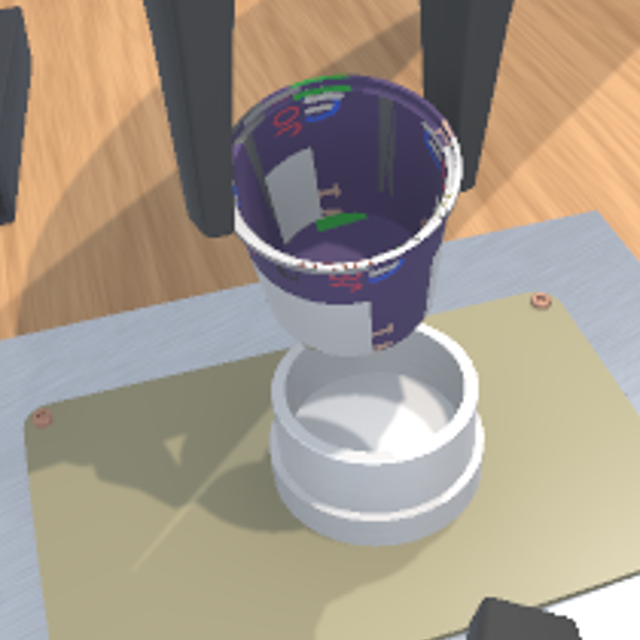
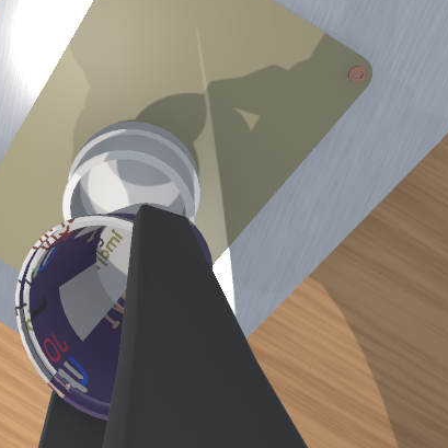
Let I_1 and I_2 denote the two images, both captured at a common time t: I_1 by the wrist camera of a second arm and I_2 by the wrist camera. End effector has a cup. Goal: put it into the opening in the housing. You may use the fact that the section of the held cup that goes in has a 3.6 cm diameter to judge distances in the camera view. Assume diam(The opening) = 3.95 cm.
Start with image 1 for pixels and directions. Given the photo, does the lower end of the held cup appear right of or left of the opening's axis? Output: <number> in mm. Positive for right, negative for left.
-4

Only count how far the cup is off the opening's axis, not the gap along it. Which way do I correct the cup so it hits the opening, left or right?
right

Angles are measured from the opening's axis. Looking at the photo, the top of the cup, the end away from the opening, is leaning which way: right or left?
left

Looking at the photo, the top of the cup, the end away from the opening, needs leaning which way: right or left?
right

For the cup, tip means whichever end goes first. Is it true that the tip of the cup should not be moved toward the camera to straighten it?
No

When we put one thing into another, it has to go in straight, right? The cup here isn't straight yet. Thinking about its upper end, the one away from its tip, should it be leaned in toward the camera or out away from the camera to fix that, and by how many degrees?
Out away from the camera, 19 degrees.

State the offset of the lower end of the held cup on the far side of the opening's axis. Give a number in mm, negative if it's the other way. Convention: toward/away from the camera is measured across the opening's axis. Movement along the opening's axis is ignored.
10
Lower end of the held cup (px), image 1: (351, 280)
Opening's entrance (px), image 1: (374, 383)
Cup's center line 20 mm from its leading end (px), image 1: (345, 227)
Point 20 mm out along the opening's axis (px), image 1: (372, 315)
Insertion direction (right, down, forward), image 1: [-0.01, 0.75, 0.66]
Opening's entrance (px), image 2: (126, 213)
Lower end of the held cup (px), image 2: (150, 263)
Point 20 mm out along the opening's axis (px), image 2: (118, 245)
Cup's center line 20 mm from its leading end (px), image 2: (130, 286)
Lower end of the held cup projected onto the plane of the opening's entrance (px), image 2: (155, 227)
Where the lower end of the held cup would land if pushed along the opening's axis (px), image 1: (354, 353)

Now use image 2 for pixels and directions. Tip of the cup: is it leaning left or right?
Right.

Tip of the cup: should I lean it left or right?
Left.
